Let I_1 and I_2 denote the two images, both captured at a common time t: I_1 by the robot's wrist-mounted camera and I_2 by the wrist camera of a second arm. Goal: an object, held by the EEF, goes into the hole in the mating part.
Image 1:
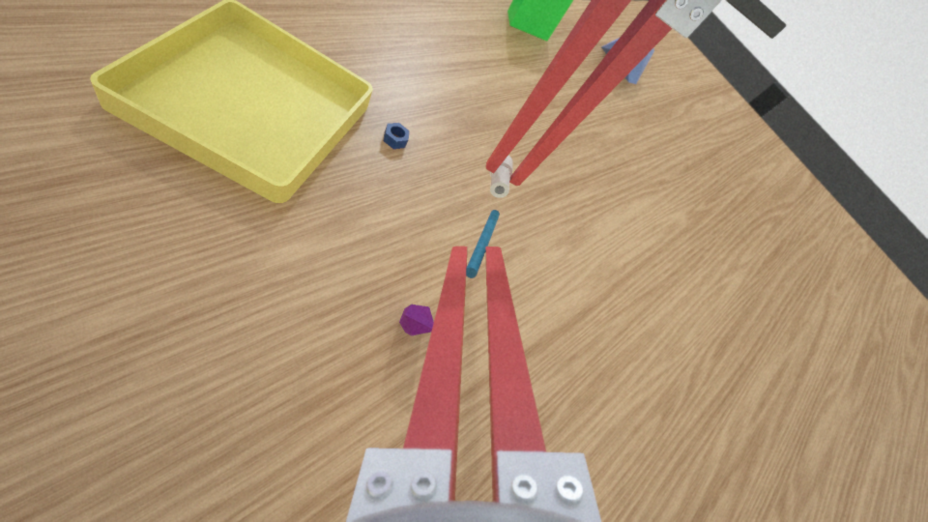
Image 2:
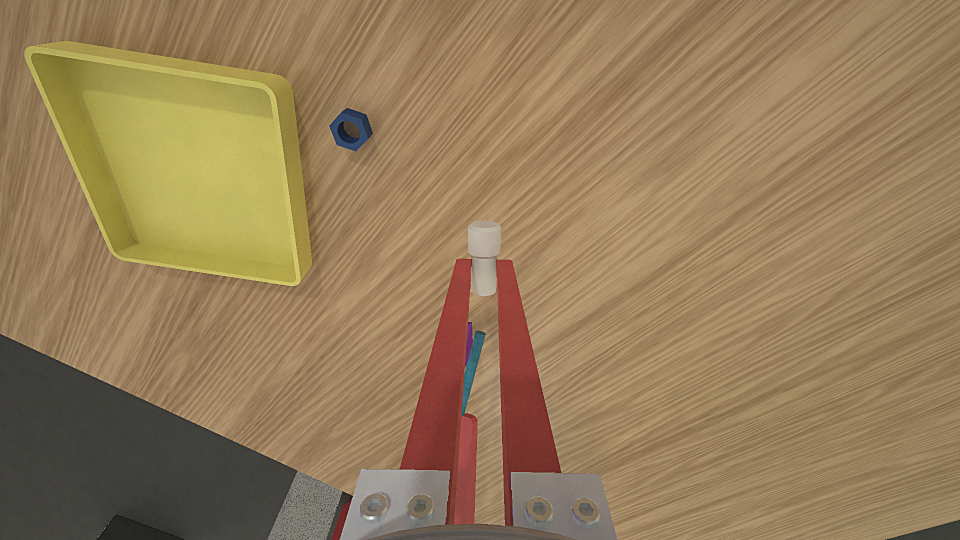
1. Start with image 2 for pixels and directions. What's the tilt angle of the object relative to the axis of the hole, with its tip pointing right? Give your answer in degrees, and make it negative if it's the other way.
+14
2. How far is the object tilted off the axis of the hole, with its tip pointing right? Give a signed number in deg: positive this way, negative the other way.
+14
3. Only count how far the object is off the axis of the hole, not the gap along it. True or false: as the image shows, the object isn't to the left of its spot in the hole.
False
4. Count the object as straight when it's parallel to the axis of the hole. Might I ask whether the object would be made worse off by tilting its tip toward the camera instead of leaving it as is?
No
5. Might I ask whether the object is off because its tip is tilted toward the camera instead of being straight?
No
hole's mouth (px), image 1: (499, 190)
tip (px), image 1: (495, 214)
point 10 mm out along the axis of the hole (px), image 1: (498, 200)
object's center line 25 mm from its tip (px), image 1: (487, 232)
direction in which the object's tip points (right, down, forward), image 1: [0.21, -0.44, 0.87]
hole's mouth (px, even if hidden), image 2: (483, 290)
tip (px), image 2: (480, 332)
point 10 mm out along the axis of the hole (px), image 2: (483, 310)
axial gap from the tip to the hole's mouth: 22 mm
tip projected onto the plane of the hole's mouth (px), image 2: (480, 289)
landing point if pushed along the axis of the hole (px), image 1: (497, 189)
